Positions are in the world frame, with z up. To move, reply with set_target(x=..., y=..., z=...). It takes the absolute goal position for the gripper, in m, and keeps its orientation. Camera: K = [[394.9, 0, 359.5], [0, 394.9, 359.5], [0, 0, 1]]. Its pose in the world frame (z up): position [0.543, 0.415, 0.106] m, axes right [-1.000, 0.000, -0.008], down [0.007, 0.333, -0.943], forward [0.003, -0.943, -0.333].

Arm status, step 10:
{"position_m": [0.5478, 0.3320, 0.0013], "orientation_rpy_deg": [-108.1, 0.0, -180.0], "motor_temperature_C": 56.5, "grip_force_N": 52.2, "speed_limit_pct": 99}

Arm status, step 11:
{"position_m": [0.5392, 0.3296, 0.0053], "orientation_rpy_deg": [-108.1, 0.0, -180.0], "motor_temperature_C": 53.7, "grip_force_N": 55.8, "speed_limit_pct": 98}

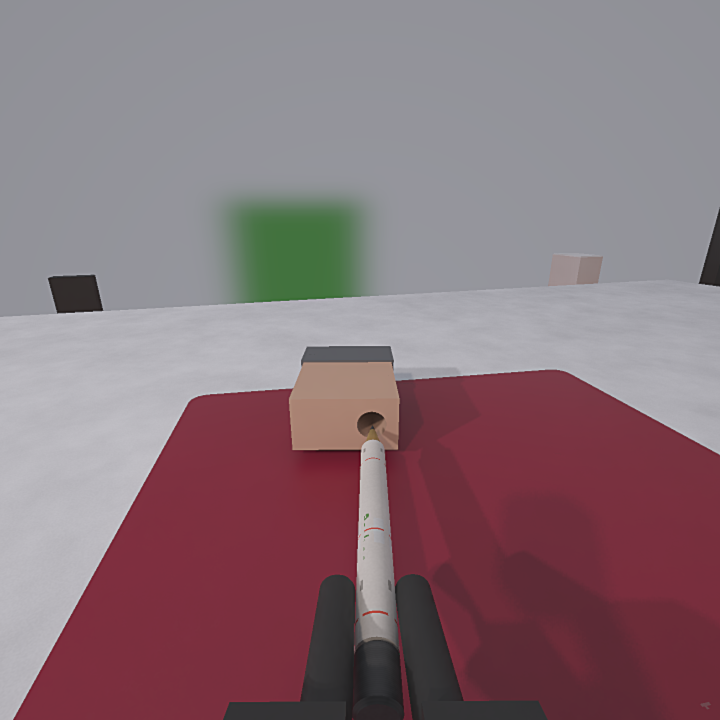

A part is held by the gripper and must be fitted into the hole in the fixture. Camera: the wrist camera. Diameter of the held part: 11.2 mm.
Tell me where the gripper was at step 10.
[0.5478, 0.3320, 0.0013]
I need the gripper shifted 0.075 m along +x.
set_target(x=0.6142, y=0.3296, z=0.0053)
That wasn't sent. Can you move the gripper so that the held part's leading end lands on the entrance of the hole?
set_target(x=0.5396, y=0.3294, z=0.0062)
